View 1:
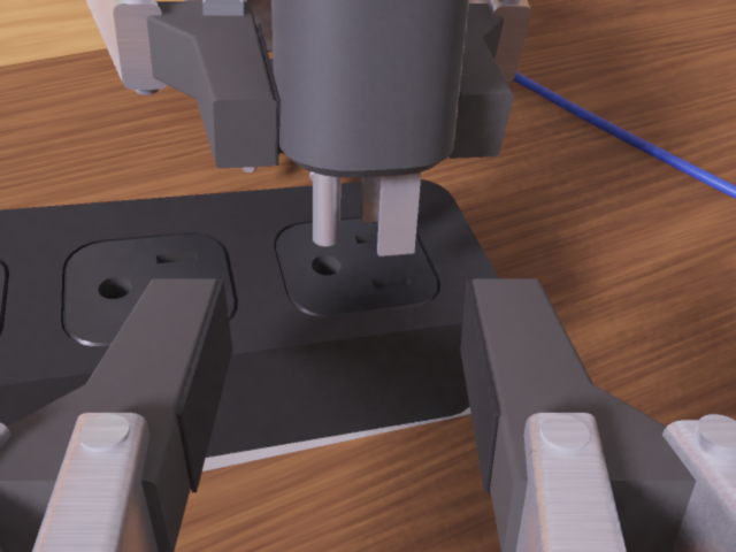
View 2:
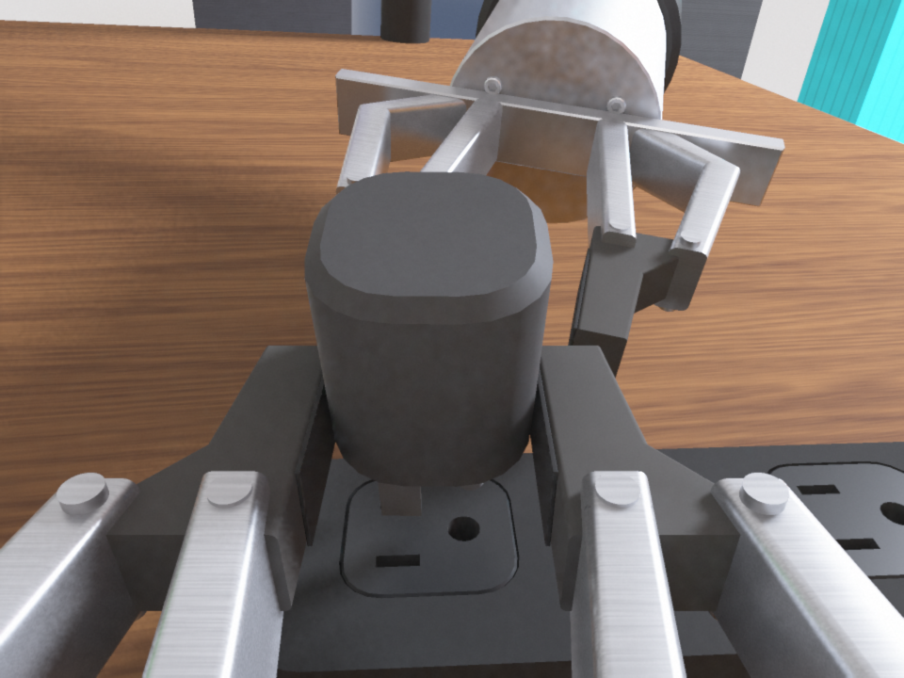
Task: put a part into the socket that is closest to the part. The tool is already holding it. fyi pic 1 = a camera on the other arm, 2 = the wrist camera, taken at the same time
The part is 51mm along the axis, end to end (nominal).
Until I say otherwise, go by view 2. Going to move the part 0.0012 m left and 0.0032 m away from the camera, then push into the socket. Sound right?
No. That move goes the wrong way. Tilt the part's rear end 13 degrees away from the camera, pivoting on its tip. Twist it 3 degrees counterclockwise, as seen from its rear end. Shift the part 0.0012 m left and 0.0032 m toward the camera. Then slide it straight in.
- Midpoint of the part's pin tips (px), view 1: [358, 239]
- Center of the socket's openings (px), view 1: [356, 262]
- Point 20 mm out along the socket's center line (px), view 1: [366, 175]
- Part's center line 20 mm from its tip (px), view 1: [362, 132]
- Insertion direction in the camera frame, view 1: [-0.10, 0.72, 0.68]
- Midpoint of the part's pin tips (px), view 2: [434, 479]
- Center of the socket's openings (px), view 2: [429, 529]
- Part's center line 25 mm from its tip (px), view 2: [432, 378]
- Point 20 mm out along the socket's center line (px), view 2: [426, 438]
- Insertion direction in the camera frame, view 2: [0.00, 0.84, 0.54]
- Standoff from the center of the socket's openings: 0.0085 m
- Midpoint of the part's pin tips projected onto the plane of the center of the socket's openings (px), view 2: [435, 515]
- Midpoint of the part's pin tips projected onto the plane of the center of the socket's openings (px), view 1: [354, 274]
